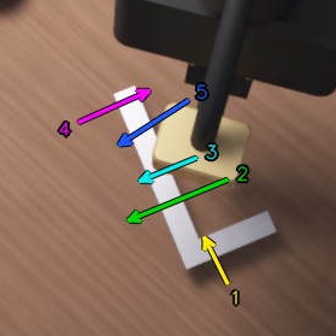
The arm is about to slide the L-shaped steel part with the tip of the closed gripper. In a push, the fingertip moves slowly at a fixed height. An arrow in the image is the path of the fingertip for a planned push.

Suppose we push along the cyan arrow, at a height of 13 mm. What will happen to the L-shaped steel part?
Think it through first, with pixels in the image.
The push goes from (195, 158) to (140, 180).
In the image, it goes mostly left.
The center of mass is at (181, 193).
The push's line passes above the center of mass.
Pushing left, above the center of mass, turns it counterclockwise.
Answer: It slides, and turns counterclockwise by about 25° (seen from above).
